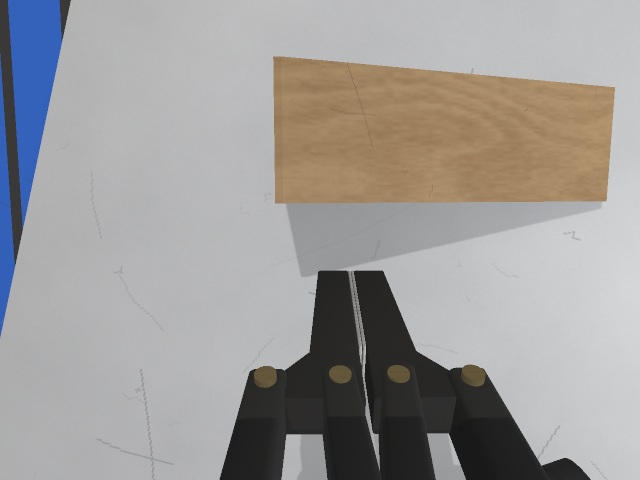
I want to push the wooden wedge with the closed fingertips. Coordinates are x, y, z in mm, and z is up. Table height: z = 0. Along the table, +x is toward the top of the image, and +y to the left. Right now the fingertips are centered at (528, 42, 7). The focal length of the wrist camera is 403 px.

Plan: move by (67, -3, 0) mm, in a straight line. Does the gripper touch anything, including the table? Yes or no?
Yes

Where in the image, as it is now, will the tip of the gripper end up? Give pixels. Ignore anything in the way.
(361, 64)

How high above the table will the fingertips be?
7 mm
